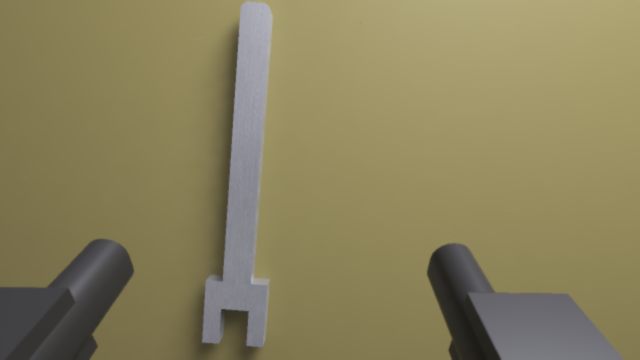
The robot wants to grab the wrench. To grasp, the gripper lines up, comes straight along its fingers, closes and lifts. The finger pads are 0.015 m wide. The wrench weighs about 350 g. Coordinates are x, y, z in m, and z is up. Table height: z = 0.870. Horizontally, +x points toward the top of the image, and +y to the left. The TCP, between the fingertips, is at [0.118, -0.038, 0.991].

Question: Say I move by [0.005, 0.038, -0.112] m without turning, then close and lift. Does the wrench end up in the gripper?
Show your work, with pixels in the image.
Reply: Open fingertips: [175, 194] and [306, 196]
Their height above the table: 0.009 m
Way in: clear.
The fingers overlap it by 0.005 m from their tips.
Width at the pads: 0.017 m
Once gripped, the pads press on it about 5° from head-on.
Weight: about 350 g
Center of mass: [244, 194]
The pads can hold that.
Answer: Yes.

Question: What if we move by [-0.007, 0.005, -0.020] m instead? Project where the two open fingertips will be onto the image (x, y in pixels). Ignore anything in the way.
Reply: [152, 260] and [392, 262]

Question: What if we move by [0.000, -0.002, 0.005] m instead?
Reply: [129, 265] and [444, 269]

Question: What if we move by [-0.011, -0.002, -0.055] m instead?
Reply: [208, 244] and [389, 246]
